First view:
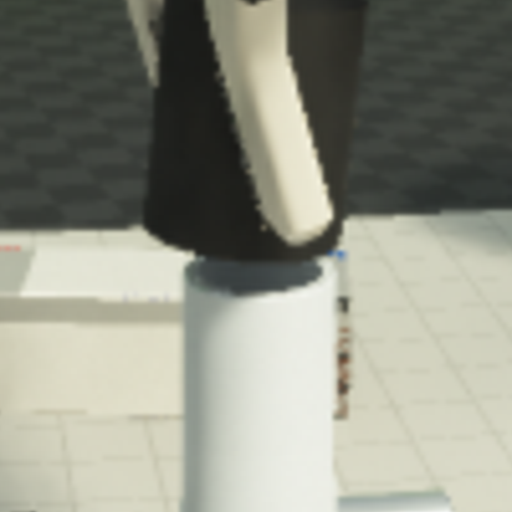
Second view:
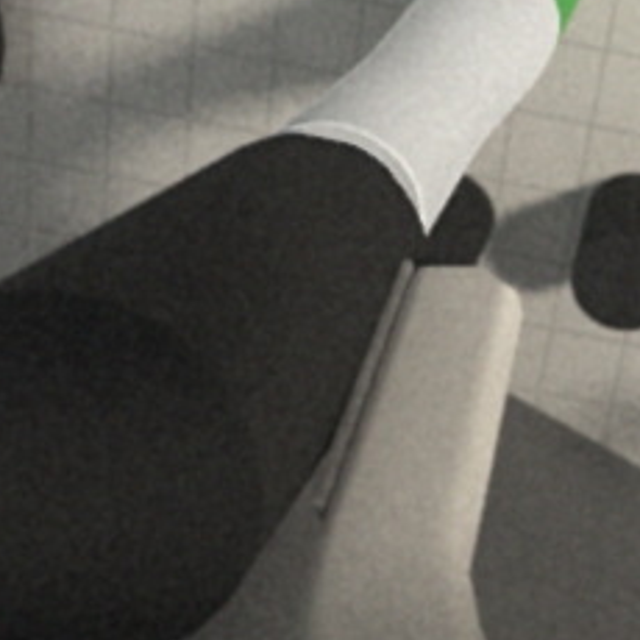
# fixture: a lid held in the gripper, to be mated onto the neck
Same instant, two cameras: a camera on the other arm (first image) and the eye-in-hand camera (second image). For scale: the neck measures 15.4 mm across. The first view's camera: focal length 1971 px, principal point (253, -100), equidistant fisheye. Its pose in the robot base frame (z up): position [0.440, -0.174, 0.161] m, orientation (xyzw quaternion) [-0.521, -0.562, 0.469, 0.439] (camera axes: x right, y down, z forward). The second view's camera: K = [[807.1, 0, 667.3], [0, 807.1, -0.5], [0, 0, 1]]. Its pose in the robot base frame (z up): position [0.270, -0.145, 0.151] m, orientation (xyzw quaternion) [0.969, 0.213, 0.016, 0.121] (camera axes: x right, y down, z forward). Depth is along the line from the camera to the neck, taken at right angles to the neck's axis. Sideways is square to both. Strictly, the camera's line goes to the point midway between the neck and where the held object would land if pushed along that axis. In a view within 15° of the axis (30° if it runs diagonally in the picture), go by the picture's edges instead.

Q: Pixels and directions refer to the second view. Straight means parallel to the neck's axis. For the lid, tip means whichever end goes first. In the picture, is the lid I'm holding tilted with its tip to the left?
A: No
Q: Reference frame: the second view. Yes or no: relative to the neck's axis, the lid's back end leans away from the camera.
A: No
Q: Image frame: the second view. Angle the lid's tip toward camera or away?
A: toward
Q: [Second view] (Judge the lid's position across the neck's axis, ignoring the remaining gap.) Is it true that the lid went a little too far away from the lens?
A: Yes
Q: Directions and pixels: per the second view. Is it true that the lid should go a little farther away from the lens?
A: No
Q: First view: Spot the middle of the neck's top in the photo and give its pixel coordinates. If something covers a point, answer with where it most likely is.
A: (258, 270)
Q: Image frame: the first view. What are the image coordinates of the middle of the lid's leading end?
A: (241, 233)
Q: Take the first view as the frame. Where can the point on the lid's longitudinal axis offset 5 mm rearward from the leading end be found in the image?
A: (246, 185)
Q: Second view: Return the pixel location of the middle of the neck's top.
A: (330, 210)
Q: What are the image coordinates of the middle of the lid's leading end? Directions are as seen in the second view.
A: (305, 255)
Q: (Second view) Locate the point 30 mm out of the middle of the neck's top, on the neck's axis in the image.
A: (50, 535)
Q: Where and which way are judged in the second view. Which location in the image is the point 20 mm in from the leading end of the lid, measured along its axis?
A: (124, 424)
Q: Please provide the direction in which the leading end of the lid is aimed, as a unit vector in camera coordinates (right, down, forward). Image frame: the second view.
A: [0.04, -0.13, 0.99]
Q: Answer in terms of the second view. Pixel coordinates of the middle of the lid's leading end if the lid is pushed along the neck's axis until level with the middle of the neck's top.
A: (327, 229)
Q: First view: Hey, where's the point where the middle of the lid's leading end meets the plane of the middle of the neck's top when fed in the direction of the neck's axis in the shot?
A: (241, 270)
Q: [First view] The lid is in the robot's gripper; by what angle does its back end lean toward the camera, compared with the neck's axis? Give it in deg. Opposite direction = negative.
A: -3
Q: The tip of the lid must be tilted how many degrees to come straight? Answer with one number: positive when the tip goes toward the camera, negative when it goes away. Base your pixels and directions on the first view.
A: -3°
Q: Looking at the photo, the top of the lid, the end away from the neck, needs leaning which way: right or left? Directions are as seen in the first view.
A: left
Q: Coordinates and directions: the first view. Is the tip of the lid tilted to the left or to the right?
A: The tip is tilted to the left.
